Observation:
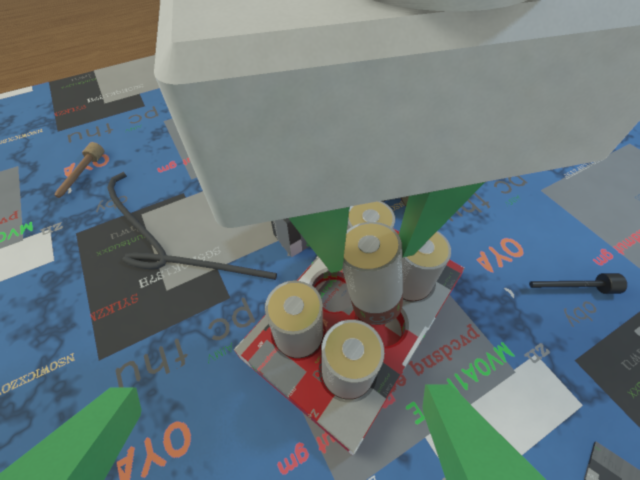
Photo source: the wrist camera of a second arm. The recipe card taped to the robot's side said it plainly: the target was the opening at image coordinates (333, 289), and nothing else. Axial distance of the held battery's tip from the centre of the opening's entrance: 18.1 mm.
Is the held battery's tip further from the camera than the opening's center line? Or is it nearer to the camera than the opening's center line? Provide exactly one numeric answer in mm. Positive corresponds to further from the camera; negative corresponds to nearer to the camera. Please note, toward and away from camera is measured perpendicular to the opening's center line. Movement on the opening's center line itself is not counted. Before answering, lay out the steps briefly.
Tip at [377, 301], opening at [333, 289]
Gap along the axis ≈ 18.1 mm
Pushed straight in, it lands at [373, 312]
Its miss has a component of 15.3 px nearer to the camera
Scale that way ≈ 1.28 px/mm
Offset = 15.3 / 1.28 = 12.0 mm
Answer: -12.0

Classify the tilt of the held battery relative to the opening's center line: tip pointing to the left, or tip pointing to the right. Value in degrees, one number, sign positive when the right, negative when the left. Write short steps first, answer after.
Tip at [377, 301]
50 mm back along its center line: [370, 257]
If it were straight, that would be at [389, 262]
The difference has a component of 19.0 px to the left
At about 1.87 px/mm, that's 19.0 / 1.87 = 10.2 mm
Its rear end leans asin(10.2 / 50) = 12° that way, so its tip points to the right
Answer: 12
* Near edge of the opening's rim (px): [329, 310]
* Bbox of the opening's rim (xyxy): [310, 269, 356, 310]
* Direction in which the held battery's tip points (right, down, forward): [0.20, 0.62, 0.76]
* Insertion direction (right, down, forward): [0.01, 0.57, 0.82]
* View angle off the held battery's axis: 29°
